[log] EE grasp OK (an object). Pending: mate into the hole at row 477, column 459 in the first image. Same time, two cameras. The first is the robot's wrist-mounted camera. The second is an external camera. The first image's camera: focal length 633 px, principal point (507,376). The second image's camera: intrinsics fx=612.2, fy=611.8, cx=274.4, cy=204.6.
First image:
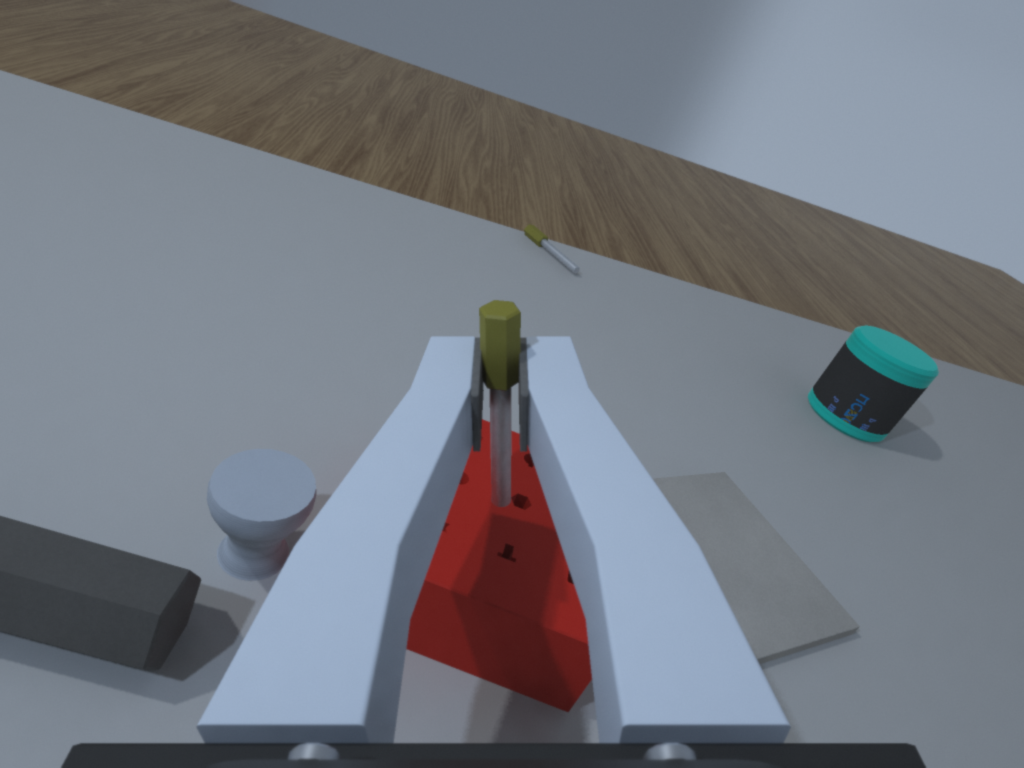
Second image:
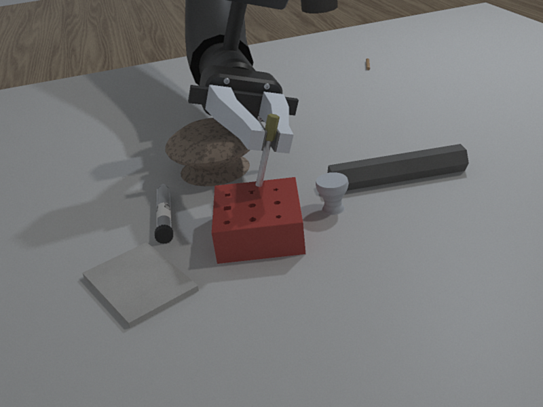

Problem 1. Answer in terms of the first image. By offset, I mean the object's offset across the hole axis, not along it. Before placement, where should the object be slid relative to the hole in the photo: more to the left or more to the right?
It should be slid more to the left.
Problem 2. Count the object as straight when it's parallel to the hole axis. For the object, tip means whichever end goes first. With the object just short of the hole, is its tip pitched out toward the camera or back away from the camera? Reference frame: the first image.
Back away from the camera
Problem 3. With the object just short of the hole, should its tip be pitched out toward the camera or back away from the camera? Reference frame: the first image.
Out toward the camera
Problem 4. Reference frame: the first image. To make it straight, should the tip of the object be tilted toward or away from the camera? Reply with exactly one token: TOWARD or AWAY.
TOWARD
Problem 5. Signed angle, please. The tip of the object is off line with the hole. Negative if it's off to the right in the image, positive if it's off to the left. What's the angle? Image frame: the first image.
-17.5°
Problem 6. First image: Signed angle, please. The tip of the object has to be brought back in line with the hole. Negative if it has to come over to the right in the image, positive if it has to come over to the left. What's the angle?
17.5°
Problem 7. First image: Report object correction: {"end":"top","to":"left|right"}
{"end":"top","to":"right"}
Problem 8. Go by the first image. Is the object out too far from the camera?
No
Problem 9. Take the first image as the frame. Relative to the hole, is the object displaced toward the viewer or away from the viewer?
Toward the viewer
